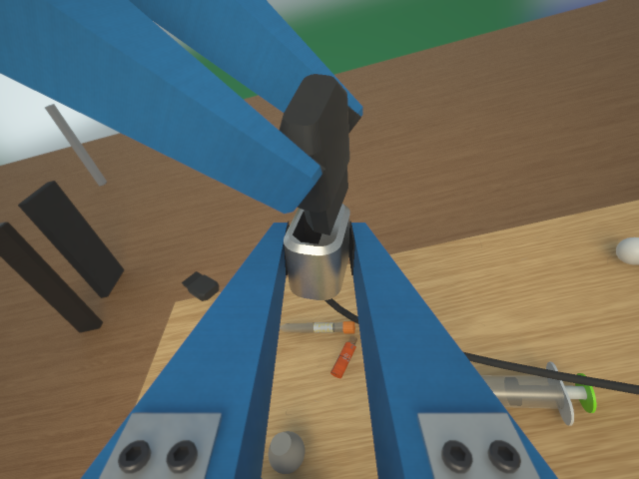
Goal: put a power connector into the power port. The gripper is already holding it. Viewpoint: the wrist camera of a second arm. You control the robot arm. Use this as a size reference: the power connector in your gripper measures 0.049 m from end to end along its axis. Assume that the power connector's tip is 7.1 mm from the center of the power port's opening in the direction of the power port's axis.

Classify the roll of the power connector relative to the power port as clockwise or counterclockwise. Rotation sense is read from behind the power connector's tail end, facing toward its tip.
Clockwise
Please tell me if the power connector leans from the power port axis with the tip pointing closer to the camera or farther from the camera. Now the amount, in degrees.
Farther, 21°
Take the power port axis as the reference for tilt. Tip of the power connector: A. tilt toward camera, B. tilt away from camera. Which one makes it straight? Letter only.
A
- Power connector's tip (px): [326, 208]
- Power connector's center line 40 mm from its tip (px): [314, 126]
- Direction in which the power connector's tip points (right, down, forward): [0.10, 0.50, 0.86]
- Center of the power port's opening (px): [311, 224]
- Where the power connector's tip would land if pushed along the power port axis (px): [327, 223]
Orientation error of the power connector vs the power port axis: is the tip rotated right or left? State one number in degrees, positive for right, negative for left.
5
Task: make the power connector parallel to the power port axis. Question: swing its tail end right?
Yes
